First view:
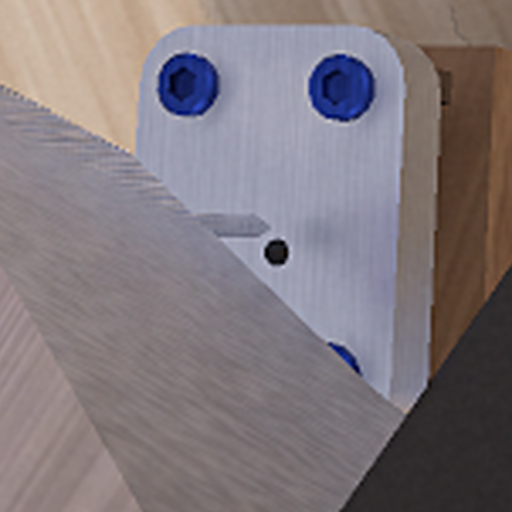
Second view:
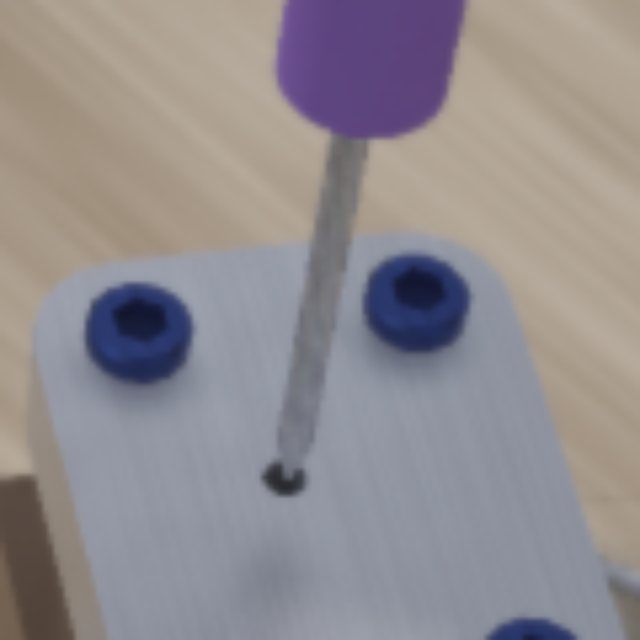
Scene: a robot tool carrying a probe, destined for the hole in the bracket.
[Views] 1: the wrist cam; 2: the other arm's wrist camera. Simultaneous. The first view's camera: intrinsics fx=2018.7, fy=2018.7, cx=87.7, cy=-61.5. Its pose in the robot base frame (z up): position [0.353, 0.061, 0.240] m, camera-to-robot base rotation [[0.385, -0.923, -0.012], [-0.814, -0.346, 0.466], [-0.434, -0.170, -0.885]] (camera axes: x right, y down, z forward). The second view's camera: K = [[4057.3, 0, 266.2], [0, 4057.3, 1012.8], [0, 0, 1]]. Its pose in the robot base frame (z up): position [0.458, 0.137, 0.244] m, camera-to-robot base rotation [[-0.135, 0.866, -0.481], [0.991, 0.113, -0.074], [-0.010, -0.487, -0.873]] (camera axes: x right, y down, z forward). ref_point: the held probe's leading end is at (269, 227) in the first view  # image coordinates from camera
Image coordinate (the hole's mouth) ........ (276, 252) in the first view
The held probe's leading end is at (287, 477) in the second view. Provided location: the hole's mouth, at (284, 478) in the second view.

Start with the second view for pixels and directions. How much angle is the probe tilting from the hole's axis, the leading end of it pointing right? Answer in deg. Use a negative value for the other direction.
0
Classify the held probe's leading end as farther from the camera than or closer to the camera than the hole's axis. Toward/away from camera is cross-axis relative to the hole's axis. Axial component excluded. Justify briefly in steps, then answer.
The second view: leading end at (287, 477), hole at (284, 478)
The first view: leading end at (269, 227), hole at (276, 252)
Let g be the gap along the axis, d the offset away from the second view's camera, and s the offset to the right in the second view
s ≈ 0.1 mm
In the second view it looks 0.1 mm out along the axis: 0.63 g + 0.78 d = 0.1
In the first view it looks -2.0 mm across the axis (down is positive): 0.94 d - 0.35 s = -2.0
Solving: g = 2.7 mm, d = -2.1 mm
Answer: Closer
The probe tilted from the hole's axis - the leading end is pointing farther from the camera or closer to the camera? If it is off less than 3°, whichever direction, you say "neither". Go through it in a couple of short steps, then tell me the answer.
If it were straight, the probe would be seen about 39° from end-on
It's seen about 41° from end-on
Its back end leans 41 - 39 = 2° farther from the camera, so its leading end points closer to the camera
Answer: neither
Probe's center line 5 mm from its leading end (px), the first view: (240, 226)
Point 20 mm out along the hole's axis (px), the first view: (157, 242)
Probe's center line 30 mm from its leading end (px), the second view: (367, 43)
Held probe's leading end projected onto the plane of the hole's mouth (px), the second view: (282, 510)
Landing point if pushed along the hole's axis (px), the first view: (284, 229)
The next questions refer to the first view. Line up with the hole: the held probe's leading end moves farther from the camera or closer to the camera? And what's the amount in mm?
Farther, 0.6 mm
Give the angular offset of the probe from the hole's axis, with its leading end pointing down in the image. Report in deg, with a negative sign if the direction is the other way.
-2
